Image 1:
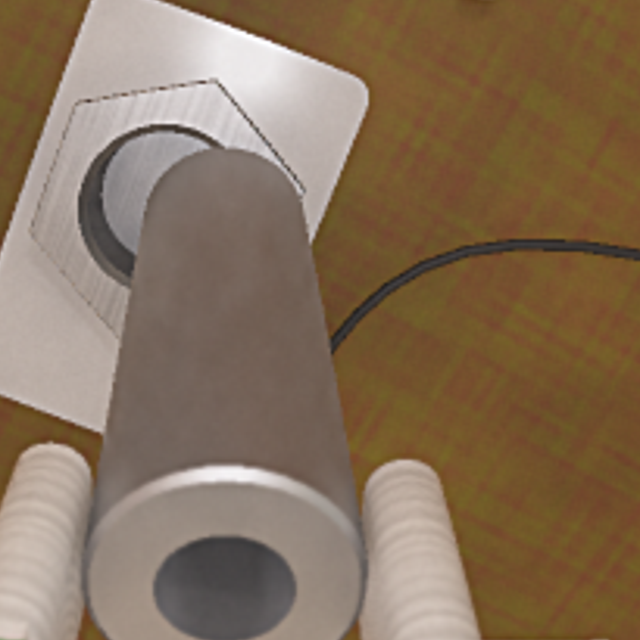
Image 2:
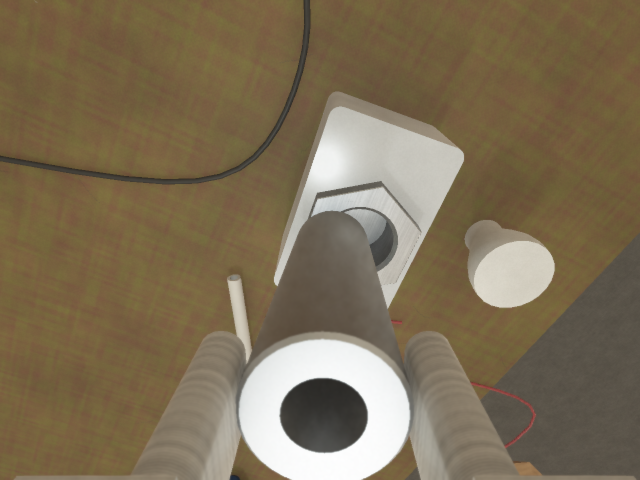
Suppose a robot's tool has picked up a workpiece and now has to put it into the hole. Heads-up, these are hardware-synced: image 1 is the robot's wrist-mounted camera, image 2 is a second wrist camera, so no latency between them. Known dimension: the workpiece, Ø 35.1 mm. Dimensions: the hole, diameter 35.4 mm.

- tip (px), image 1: (224, 223)
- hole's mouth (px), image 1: (165, 211)
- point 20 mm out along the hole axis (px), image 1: (157, 225)
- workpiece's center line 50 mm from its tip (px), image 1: (224, 326)
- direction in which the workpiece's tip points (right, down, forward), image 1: [0.03, -0.46, 0.89]
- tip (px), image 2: (332, 246)
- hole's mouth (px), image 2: (358, 243)
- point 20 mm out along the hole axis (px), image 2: (361, 263)
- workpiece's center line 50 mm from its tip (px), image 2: (330, 283)
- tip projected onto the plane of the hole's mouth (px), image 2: (331, 240)
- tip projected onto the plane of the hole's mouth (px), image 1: (224, 219)
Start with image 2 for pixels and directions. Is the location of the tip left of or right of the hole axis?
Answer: left
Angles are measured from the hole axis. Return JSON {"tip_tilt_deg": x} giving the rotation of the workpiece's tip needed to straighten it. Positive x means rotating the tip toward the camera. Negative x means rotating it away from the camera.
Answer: {"tip_tilt_deg": 13}
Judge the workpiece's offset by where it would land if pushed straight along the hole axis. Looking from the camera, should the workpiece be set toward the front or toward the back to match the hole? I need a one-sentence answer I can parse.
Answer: It should be set toward the back.
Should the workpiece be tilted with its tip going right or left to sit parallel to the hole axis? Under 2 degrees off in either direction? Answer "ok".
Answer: ok
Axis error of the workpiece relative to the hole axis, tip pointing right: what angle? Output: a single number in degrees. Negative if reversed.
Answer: 0
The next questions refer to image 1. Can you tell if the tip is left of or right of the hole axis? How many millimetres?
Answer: right, 13.3 mm
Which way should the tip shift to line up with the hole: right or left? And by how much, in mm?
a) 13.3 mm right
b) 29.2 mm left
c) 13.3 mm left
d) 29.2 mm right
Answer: c
